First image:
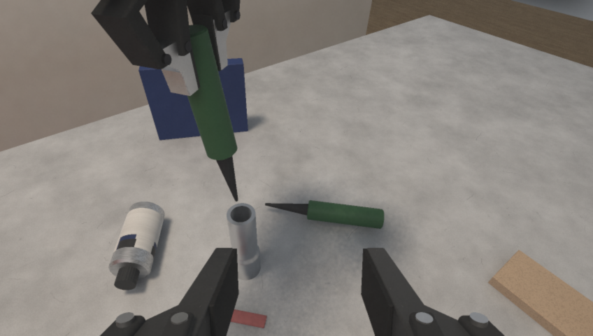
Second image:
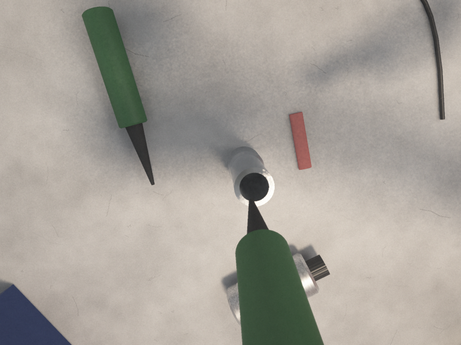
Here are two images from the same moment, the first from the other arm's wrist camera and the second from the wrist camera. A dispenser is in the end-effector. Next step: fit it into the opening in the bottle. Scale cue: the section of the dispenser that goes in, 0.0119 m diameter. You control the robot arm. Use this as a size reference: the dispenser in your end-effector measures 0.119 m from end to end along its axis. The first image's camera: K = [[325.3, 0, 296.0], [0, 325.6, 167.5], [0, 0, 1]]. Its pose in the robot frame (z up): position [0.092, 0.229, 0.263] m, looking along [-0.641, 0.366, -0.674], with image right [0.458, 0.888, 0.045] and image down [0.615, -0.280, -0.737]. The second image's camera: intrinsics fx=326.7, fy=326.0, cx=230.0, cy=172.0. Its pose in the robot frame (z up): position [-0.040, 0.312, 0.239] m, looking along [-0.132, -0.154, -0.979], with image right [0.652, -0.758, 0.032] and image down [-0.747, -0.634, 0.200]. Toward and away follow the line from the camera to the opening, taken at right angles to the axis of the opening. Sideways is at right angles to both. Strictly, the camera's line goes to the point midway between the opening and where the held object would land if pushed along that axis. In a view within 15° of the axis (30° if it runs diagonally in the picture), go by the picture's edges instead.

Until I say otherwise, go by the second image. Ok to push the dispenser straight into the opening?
No. Swing the dispenser's back end 3° right and 8° toward the camera, pivoting on its tip. Move the dispenser 3.9 mm right and 3.1 mm toward the camera. Then push it straight in.
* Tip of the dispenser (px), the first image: (236, 200)
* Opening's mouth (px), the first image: (241, 213)
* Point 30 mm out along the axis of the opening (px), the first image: (237, 185)
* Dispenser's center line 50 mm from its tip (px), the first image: (220, 143)
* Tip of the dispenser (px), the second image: (251, 200)
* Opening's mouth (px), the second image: (254, 187)
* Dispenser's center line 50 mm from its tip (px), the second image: (264, 261)
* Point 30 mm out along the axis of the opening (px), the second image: (261, 204)
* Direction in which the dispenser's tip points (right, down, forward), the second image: [-0.03, -0.34, 0.94]
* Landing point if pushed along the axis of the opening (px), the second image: (249, 195)
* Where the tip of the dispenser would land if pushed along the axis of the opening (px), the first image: (237, 209)
